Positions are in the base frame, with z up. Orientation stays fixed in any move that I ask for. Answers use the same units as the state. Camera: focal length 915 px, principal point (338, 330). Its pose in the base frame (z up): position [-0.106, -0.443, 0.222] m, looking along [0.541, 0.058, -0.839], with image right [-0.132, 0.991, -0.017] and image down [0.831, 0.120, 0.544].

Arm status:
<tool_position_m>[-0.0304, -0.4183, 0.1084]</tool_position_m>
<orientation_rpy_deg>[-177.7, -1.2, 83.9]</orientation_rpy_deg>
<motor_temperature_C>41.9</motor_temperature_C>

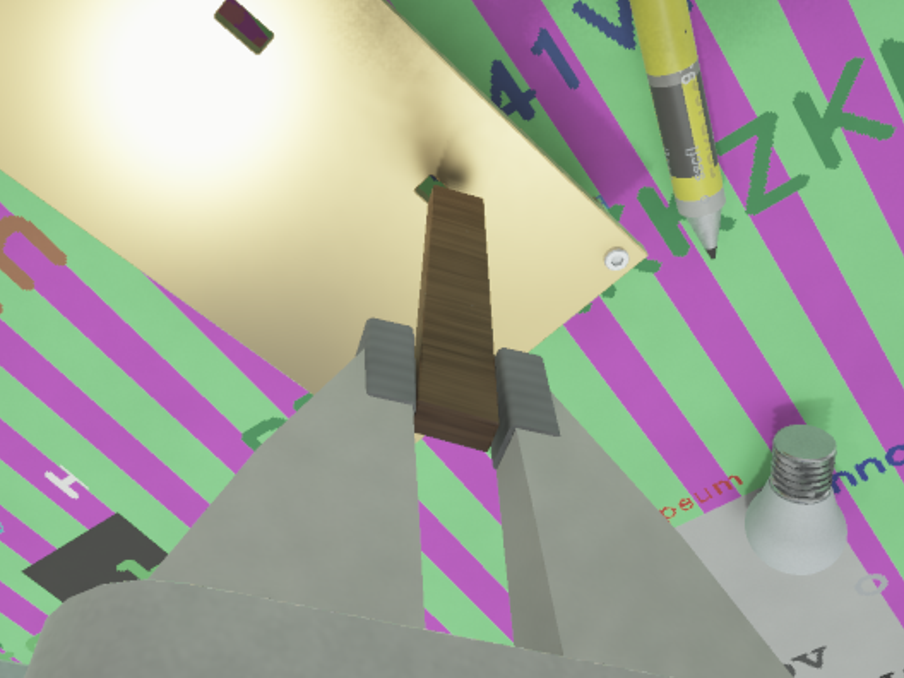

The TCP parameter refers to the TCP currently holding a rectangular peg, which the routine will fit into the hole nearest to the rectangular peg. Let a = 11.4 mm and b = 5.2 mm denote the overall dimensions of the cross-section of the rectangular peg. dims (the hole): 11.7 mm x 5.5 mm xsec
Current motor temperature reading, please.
41.9 C

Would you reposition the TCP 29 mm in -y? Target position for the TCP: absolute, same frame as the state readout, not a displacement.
[-0.0304, -0.4473, 0.1084]

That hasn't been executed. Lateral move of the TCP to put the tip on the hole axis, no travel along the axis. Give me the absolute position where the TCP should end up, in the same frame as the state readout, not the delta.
[-0.0276, -0.4205, 0.1084]
